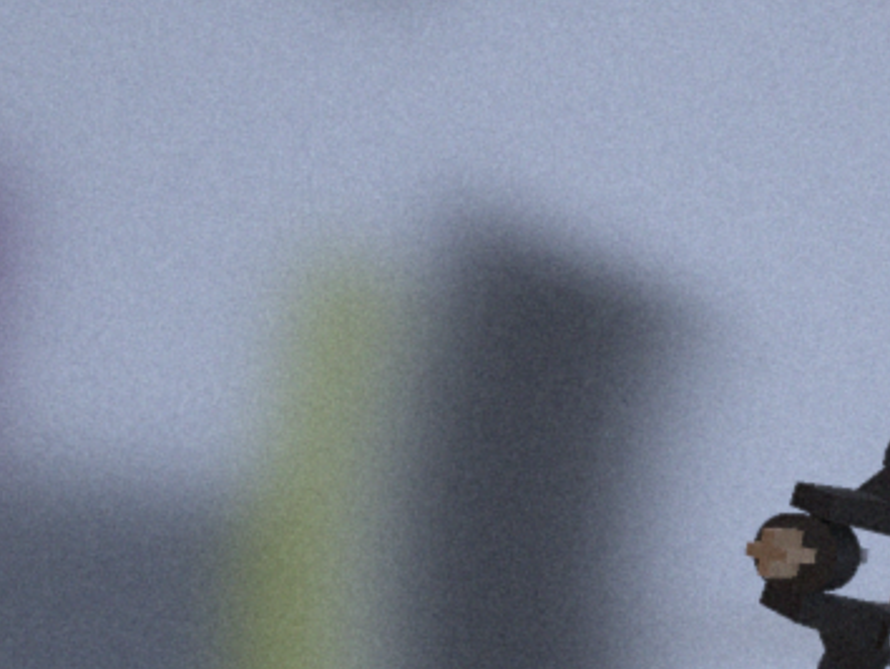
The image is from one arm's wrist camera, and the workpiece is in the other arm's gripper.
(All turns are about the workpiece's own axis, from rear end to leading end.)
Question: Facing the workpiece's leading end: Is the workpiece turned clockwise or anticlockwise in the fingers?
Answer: Anticlockwise

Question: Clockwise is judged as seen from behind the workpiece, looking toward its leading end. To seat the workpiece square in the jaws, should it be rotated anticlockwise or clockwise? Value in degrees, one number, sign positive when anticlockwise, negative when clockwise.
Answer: 9
